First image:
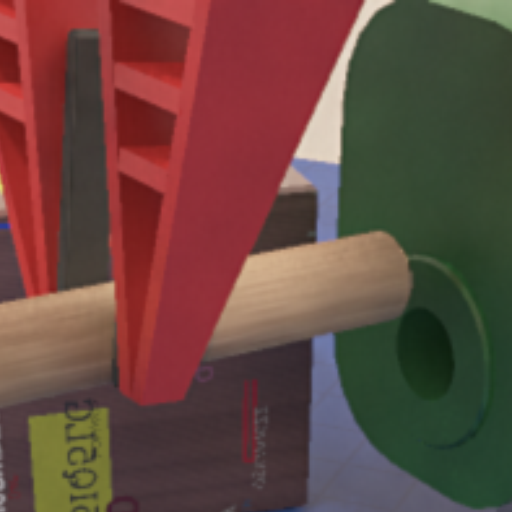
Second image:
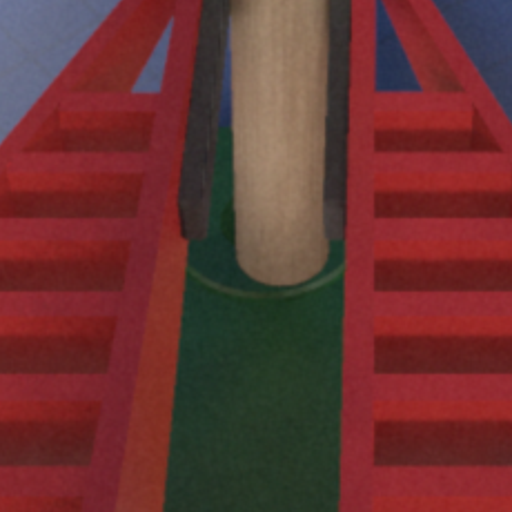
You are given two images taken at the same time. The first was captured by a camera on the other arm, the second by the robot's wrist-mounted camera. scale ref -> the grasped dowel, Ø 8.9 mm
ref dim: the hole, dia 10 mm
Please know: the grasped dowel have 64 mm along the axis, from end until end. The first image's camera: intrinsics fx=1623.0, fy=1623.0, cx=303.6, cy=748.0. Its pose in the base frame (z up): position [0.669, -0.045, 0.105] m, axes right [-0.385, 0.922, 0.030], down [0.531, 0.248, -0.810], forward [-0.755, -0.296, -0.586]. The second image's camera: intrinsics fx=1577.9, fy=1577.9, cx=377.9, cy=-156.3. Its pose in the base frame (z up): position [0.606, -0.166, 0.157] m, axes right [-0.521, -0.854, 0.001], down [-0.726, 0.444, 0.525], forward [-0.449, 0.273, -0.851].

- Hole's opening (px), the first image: (424, 354)
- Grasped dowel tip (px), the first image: (393, 274)
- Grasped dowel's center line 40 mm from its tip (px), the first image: (45, 346)
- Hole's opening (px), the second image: (268, 219)
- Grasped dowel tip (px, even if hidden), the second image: (282, 259)
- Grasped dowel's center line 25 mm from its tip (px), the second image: (281, 61)
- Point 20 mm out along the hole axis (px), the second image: (264, 69)
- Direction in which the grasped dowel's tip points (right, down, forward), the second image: [-0.03, 0.85, 0.53]
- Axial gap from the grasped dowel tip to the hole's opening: 3.4 mm
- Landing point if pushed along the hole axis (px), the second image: (282, 284)
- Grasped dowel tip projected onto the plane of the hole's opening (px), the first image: (419, 268)

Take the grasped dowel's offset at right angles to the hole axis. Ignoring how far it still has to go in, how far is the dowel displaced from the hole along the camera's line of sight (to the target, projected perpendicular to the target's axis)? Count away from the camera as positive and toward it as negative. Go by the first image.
-2.1 mm

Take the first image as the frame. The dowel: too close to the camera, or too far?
Too close

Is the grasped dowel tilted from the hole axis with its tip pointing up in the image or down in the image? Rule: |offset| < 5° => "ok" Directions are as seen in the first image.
ok

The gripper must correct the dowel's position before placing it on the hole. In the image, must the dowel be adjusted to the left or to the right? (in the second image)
To the left

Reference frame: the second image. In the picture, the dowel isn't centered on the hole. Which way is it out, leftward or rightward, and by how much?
Rightward, 1.4 mm
